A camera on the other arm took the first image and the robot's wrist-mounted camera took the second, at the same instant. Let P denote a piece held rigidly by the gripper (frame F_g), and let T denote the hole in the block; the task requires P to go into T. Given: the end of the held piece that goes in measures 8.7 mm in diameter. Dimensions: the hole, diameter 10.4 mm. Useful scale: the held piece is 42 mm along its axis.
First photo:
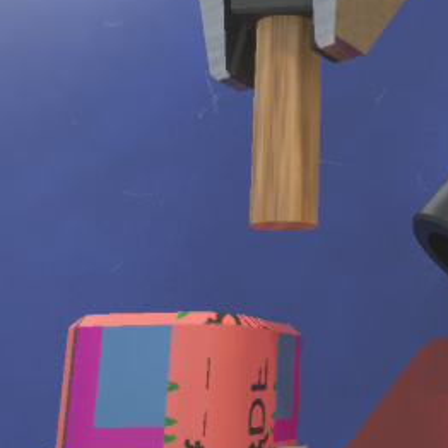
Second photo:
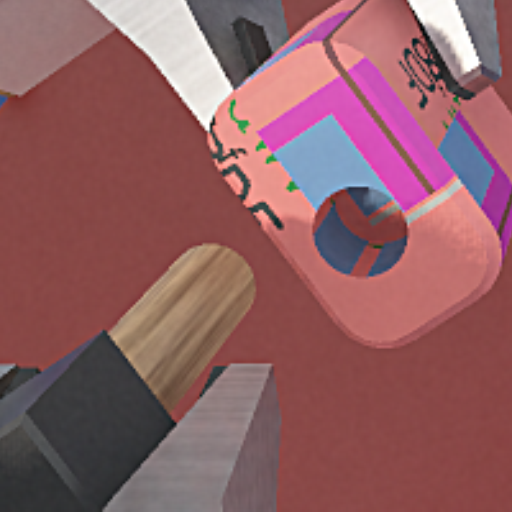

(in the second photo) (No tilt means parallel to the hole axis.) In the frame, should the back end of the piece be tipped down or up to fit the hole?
down

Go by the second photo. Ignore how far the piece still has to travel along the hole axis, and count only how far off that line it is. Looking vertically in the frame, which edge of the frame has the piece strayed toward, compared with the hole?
The bottom edge

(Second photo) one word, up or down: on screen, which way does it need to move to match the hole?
up

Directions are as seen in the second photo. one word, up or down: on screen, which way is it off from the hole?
down

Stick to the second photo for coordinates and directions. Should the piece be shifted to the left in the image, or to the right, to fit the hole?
It should be shifted to the right.

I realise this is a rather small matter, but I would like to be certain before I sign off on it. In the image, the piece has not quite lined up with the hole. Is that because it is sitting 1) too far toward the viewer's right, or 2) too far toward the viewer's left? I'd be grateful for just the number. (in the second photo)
2

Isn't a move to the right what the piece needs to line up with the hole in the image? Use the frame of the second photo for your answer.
Yes
